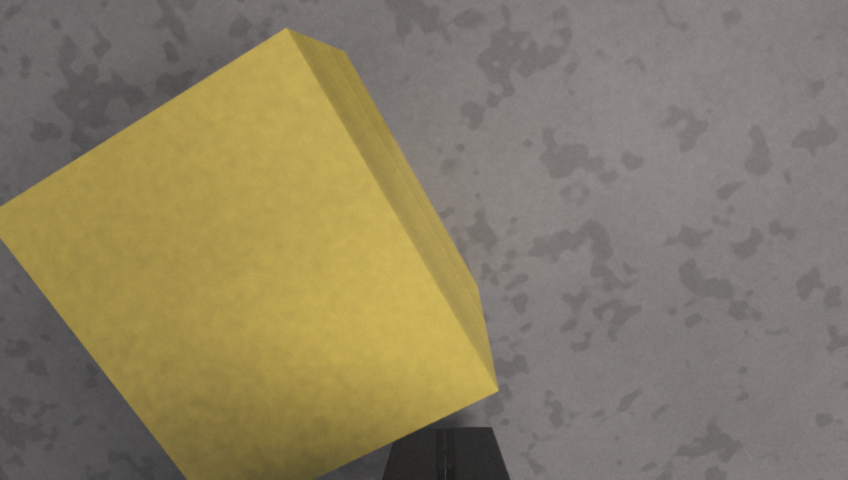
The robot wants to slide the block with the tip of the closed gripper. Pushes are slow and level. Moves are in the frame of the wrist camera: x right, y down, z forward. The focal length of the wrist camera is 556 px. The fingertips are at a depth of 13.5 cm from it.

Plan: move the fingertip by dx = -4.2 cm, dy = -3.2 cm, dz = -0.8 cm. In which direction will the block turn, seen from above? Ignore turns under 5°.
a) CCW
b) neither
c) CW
c
